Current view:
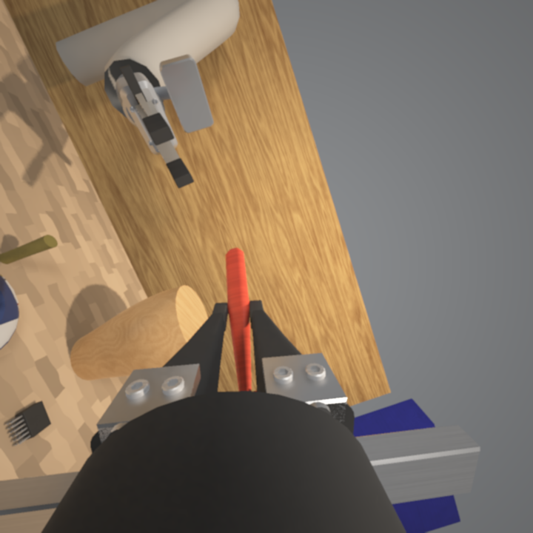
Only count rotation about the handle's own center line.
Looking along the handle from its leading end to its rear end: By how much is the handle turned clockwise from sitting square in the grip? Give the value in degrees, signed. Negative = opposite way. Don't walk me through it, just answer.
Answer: 16.2
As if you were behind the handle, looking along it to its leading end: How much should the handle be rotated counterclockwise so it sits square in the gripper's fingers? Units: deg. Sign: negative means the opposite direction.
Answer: -16.2
